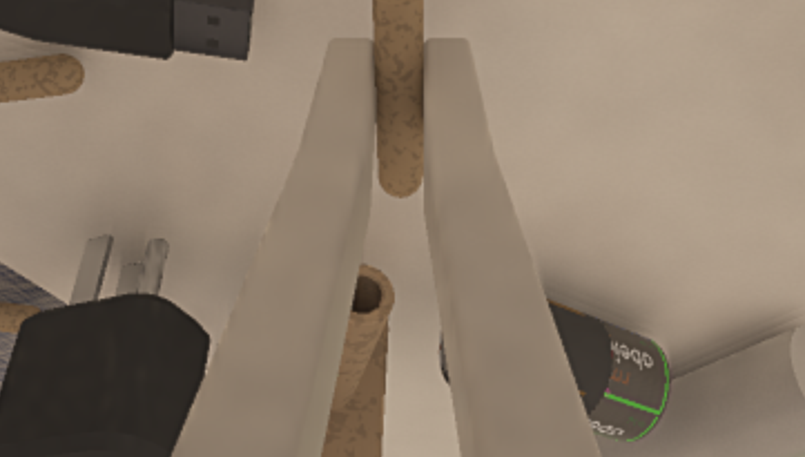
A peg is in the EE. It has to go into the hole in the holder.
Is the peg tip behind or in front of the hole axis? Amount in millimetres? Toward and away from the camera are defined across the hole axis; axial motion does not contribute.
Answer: In front, 0.8 mm
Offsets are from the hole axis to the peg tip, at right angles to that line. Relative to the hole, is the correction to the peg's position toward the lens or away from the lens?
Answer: Away from the lens
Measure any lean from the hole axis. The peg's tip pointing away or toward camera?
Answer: toward
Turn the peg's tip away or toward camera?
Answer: away
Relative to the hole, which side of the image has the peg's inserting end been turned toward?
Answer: Right
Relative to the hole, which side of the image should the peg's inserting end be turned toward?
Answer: Left
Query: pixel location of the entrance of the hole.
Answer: [361, 293]
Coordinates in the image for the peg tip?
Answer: [400, 191]
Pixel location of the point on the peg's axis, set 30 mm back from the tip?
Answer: [398, 29]
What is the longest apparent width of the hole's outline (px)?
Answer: 42 px
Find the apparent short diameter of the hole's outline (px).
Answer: 37 px
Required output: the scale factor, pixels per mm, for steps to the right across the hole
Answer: 5.4
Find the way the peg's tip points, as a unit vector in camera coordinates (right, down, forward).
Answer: [0.00, 0.81, 0.59]
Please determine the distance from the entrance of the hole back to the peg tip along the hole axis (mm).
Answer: 36.4 mm
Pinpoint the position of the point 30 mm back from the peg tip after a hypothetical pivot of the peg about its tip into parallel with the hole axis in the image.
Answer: [447, 72]
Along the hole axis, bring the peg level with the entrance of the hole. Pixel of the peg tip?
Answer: [360, 296]
